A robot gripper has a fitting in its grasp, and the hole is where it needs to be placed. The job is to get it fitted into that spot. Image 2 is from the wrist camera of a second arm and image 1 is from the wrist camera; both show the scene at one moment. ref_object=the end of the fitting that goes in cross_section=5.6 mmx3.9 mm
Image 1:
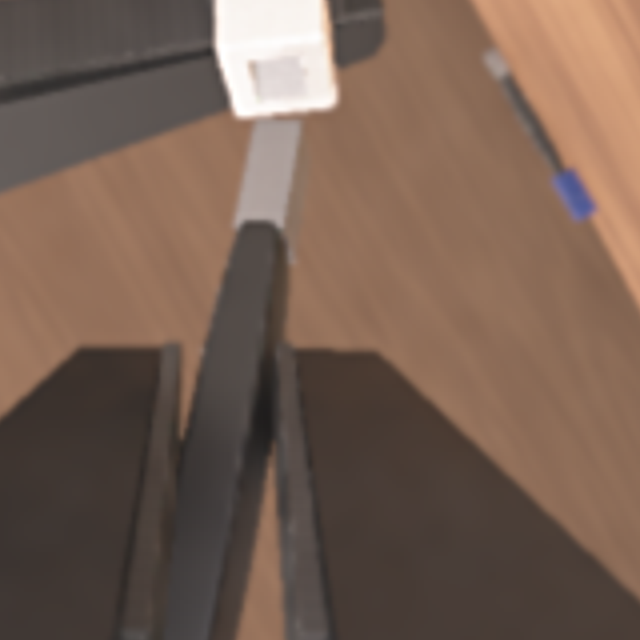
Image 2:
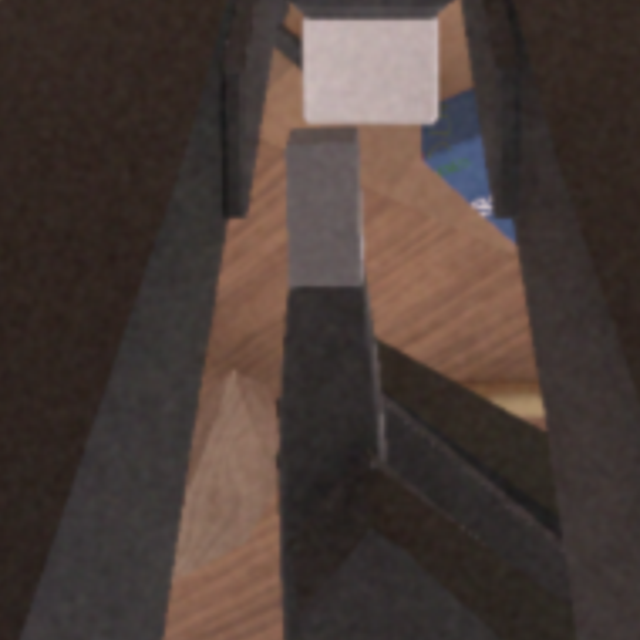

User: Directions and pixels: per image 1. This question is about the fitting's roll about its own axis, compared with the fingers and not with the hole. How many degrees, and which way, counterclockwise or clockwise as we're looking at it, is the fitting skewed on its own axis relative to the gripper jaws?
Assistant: 11.8 degrees counterclockwise

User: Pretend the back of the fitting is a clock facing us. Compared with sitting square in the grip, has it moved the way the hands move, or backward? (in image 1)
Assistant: It has moved backward, 11.8°.

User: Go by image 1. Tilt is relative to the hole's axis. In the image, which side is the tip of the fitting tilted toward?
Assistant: Right

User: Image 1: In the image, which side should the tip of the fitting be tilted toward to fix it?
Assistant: Left

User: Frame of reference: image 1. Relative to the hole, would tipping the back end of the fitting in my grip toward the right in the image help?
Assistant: Yes

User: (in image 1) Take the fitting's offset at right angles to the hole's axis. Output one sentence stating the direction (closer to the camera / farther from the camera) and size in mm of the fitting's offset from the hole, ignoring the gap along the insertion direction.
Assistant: The fitting is 4 mm farther from the camera.
